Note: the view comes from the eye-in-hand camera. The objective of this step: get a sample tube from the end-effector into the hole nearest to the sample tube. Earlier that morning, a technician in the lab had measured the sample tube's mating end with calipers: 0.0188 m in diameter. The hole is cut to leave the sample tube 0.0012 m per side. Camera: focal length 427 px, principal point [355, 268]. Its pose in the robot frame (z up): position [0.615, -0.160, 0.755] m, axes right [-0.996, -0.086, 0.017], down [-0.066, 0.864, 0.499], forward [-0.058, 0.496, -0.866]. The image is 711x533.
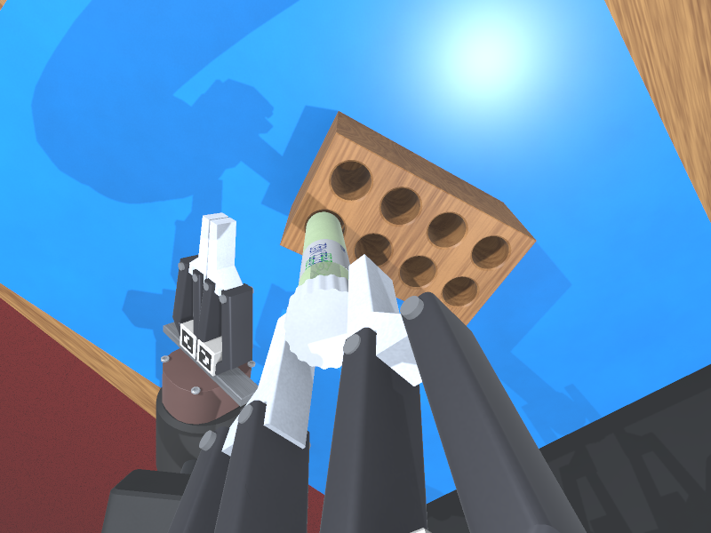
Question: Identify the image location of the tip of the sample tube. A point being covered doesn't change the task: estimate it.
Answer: [323, 228]
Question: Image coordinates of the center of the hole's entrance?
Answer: [325, 228]
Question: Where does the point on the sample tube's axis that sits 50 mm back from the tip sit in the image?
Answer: [324, 254]
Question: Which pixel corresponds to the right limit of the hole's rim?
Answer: [344, 231]
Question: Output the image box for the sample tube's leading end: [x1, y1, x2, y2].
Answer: [307, 213, 339, 244]
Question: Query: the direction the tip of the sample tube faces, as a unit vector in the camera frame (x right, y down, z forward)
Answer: [-0.08, -0.30, 0.95]
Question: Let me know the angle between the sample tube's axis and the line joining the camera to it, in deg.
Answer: 12.4°
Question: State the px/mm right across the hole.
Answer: 1.8
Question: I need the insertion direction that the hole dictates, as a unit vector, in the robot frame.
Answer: [0.00, 0.00, -1.00]
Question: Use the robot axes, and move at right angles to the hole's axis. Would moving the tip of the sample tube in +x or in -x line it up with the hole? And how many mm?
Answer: -x, 1 mm
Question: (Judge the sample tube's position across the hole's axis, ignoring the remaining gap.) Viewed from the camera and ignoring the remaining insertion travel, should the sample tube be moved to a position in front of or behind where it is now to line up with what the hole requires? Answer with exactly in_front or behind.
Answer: behind
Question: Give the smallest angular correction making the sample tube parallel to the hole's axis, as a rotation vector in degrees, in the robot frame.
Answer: [-12, 3, 0]
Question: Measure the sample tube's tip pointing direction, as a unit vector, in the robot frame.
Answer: [0.05, 0.22, -0.98]
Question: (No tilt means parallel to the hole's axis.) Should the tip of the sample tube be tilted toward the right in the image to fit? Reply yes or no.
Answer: yes
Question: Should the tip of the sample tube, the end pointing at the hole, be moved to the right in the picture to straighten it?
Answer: Yes
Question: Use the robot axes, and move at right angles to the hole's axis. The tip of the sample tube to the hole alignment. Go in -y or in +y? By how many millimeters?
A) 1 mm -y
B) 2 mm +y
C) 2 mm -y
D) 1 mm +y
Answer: B
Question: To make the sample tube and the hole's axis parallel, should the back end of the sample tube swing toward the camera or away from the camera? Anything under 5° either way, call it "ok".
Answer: away
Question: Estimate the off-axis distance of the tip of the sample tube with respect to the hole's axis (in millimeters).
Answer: 2 mm
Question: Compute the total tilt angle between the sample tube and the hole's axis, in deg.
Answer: 12.7°
